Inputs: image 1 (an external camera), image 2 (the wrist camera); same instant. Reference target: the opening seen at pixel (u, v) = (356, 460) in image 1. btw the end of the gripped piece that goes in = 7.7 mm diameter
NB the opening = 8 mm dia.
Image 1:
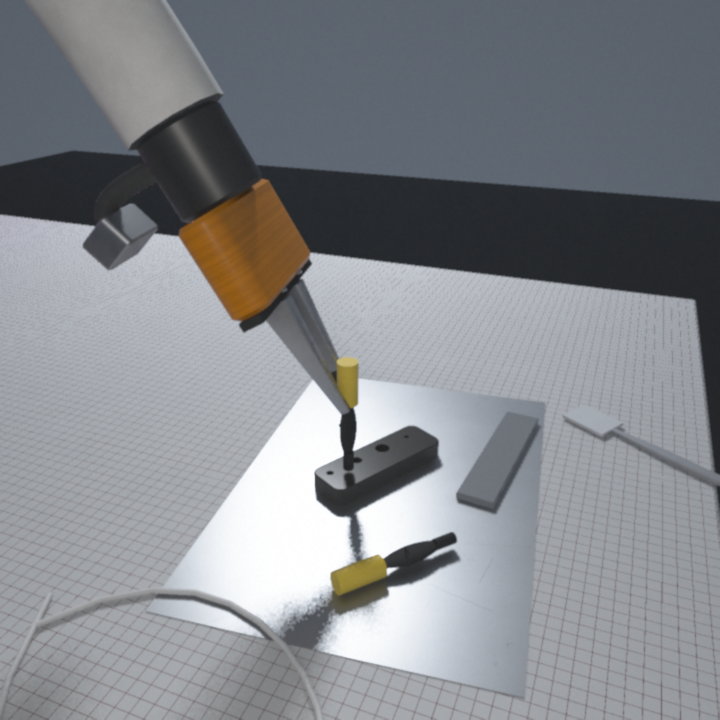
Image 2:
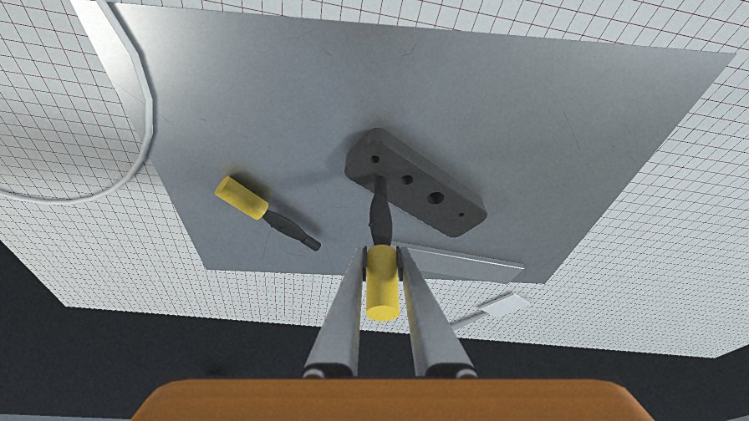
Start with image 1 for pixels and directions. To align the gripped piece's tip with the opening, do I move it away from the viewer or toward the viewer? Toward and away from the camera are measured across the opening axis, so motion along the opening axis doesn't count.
away
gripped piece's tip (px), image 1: (348, 468)
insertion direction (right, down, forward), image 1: [0.00, 0.90, 0.44]
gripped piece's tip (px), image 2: (380, 180)
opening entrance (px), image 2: (406, 179)
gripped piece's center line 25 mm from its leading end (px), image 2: (380, 211)
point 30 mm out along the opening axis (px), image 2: (410, 216)
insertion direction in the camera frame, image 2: [0.00, -0.73, 0.68]
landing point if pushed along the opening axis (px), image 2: (380, 176)
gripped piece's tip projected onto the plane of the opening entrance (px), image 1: (348, 472)
